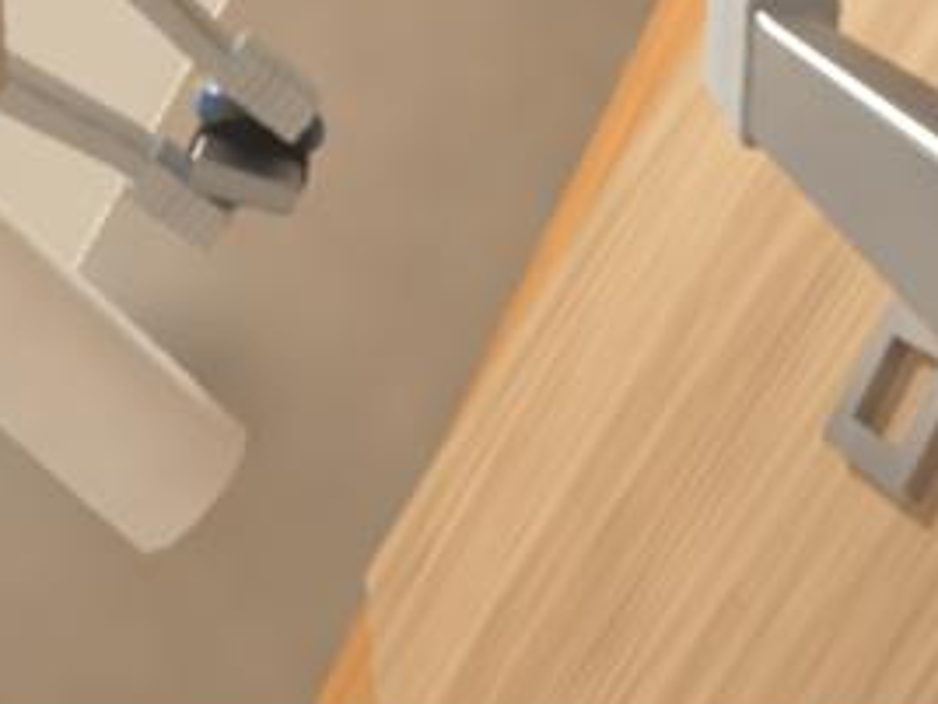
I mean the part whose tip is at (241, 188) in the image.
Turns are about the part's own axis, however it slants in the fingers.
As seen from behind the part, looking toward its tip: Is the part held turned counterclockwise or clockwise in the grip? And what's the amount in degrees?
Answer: 20° clockwise
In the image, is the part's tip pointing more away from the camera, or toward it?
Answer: toward
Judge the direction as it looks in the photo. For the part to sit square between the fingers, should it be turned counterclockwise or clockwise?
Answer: clockwise
